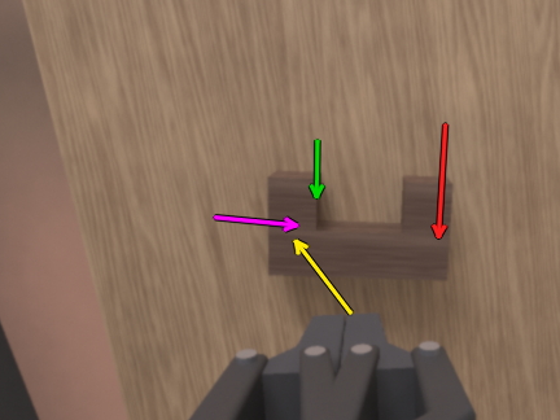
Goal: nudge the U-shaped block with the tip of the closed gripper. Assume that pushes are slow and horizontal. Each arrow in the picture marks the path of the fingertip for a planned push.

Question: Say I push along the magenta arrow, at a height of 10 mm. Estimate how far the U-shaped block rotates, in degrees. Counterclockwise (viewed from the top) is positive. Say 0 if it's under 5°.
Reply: 0
